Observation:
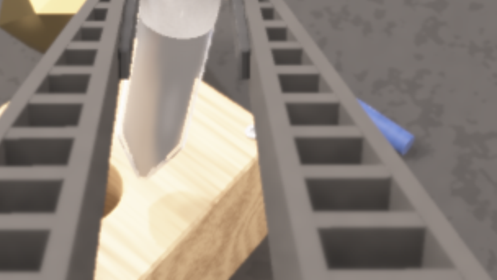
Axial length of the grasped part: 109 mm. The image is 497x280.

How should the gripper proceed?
Tilt the grasped part's top 10° to the left and 3° nearer to the camera, pivoting on its leading end. Shift the grasped part 15.3 mm to the left and 6.2 mm further from the camera. Then push it straight in.
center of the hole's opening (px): (84, 186)
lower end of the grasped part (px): (143, 173)
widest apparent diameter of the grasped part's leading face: 17 px
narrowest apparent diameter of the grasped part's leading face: 14 px
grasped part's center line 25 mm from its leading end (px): (157, 104)
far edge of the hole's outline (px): (81, 153)
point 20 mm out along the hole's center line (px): (77, 140)
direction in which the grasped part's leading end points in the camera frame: [-0.17, 0.80, 0.58]
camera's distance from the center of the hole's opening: 23.2 cm
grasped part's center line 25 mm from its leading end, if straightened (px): (139, 110)
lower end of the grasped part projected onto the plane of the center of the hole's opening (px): (144, 199)
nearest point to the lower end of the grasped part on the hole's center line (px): (80, 160)
